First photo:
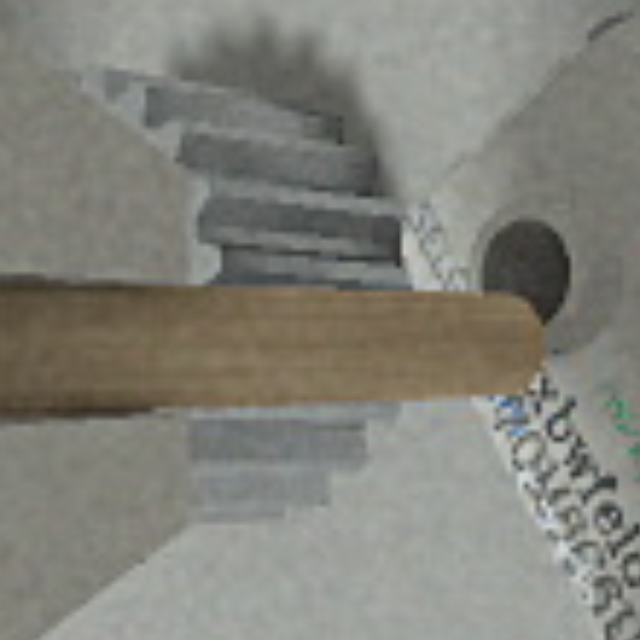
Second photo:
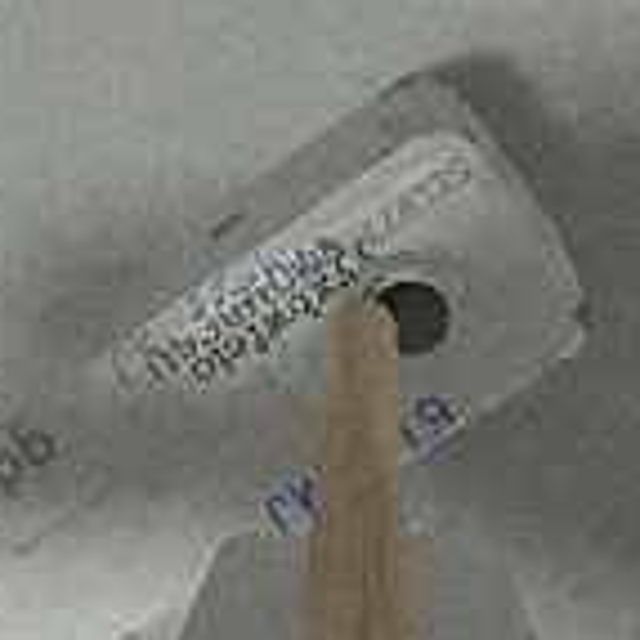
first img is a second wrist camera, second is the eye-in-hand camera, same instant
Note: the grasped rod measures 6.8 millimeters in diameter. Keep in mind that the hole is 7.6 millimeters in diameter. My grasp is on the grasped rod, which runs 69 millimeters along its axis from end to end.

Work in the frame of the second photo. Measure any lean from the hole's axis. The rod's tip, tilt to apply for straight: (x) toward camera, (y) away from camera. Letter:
y
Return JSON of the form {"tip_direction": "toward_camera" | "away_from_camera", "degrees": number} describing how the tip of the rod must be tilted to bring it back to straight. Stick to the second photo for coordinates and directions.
{"tip_direction": "away_from_camera", "degrees": 2}
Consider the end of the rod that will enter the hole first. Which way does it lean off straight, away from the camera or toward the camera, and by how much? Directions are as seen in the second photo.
Toward the camera, 2°
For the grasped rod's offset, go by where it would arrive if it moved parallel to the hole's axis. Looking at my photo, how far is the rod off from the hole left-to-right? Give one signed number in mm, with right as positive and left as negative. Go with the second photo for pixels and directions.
-4.7 mm
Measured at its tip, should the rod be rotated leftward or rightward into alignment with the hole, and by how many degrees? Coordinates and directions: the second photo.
Leftward, 3°
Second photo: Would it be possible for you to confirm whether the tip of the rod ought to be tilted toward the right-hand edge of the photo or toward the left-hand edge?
It ought to be tilted toward the left-hand edge.
